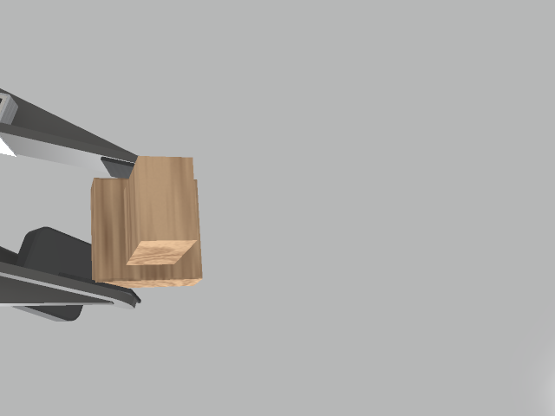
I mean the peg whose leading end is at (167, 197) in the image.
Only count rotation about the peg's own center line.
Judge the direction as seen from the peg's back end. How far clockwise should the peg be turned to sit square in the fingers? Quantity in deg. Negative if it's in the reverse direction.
-19

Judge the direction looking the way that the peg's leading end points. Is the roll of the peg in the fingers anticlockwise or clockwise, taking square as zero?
clockwise
